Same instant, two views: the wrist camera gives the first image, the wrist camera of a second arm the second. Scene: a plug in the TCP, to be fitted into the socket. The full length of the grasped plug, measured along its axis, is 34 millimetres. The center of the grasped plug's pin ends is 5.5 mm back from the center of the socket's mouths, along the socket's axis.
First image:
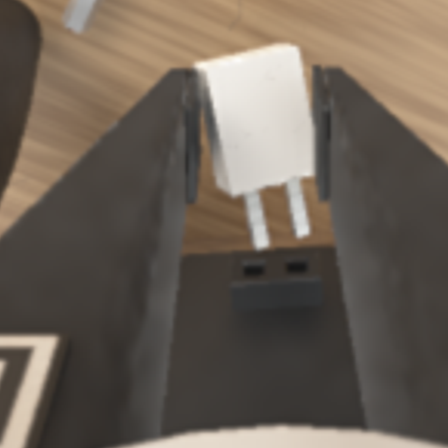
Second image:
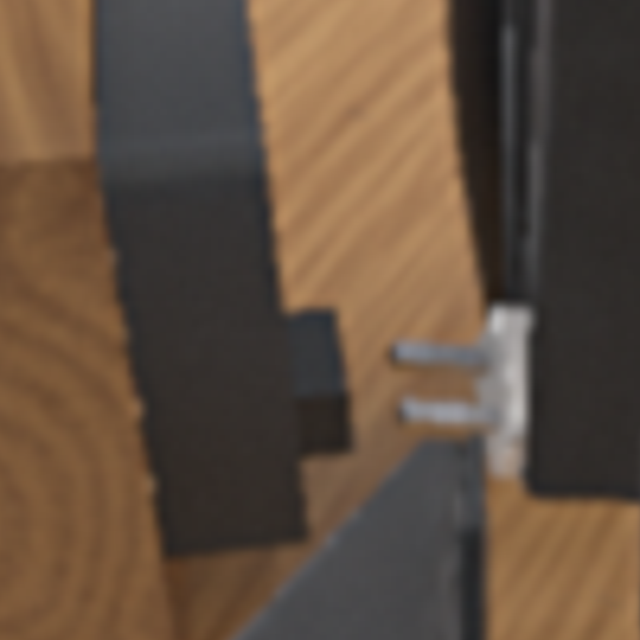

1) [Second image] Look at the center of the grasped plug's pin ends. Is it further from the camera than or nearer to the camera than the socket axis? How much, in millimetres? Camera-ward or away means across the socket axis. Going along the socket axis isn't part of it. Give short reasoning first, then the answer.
The second image: tip at (397, 385), socket at (346, 378)
The first image: tip at (281, 239), socket at (275, 266)
Let g be the gap along the axis, d the offset away from the second image's camera, and s the offset downward in the second image
s ≈ 1.4 mm
In the second image it looks 5.5 mm out along the axis: 1.0 g - 0.03 d = 5.5
In the first image it looks 1.5 mm across the axis (right is positive): -0.79 d + 0.62 s = 1.5
Solving: g = 5.5 mm, d = -0.8 mm
Final answer: nearer, 0.8 mm
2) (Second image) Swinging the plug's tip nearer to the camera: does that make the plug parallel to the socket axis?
no
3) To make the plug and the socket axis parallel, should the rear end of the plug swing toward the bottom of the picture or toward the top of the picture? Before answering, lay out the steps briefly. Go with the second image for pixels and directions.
Tip at (397, 385)
10 mm back along its center line: (480, 391)
If it were straight, that would be at (485, 376)
The difference has a component of 14.4 px toward the bottom of the picture
At about 8.87 px/mm, that's 14.4 / 8.87 = 1.6 mm
Its rear end leans asin(1.6 / 10) = 9° that way, so its tip points toward the top of the picture
Final answer: up
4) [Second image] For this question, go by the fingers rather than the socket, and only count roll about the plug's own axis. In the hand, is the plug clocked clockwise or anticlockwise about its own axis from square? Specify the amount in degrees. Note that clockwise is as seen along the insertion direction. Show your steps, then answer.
Across its tip, its midline runs from (391, 347) to (403, 424)
Square in the fingers, that would run from (387, 357) to (407, 415)
So it's rolled about 18° anticlockwise
Final answer: anticlockwise, 18°
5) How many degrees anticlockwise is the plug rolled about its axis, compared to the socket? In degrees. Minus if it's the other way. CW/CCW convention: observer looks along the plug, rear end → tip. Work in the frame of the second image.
21
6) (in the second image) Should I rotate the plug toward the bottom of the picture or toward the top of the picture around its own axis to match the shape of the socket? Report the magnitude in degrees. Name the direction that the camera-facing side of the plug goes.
up, 21°
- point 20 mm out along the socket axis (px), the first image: (266, 173)
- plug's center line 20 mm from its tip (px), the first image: (260, 134)
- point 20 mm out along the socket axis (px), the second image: (523, 359)
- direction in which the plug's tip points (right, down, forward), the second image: [-0.92, -0.03, -0.39]
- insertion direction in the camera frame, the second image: [-0.99, 0.11, -0.12]
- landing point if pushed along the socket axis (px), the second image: (348, 390)
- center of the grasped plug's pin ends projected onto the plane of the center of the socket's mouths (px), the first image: (283, 264)
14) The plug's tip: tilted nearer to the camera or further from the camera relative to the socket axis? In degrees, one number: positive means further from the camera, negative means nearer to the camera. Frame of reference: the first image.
-17
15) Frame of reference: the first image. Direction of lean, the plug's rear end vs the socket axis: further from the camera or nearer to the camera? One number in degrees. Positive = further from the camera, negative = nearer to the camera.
17
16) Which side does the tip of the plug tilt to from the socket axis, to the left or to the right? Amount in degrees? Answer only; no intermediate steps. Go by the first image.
right, 6°
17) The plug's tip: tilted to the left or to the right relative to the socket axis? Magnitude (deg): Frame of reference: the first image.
right, 6°
